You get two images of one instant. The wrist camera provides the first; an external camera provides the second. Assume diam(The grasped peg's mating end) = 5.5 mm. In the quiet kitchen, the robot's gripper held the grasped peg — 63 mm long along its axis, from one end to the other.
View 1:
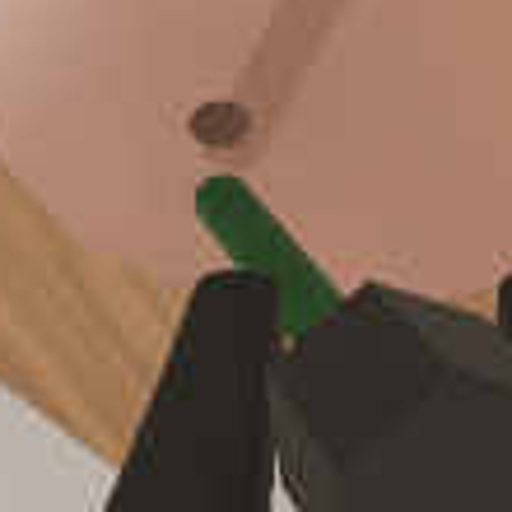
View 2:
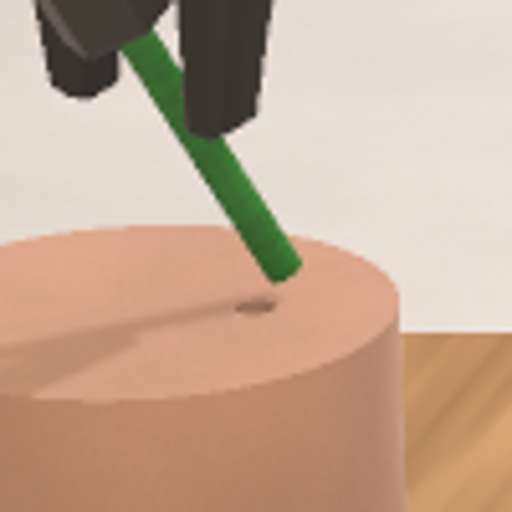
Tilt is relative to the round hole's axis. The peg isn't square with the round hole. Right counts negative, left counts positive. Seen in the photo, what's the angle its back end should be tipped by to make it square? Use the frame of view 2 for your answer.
-26.4°
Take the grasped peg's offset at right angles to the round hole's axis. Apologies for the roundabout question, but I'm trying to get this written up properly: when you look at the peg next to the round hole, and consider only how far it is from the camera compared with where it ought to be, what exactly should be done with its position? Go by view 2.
Move it closer to the camera
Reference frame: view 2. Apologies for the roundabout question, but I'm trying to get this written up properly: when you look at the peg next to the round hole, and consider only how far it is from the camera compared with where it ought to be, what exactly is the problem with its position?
It's too far from the camera
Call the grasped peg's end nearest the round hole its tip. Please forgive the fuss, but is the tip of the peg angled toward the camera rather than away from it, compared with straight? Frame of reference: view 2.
No
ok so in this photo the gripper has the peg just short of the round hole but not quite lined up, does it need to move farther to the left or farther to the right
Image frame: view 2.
farther to the left
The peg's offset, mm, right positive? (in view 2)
4.3 mm
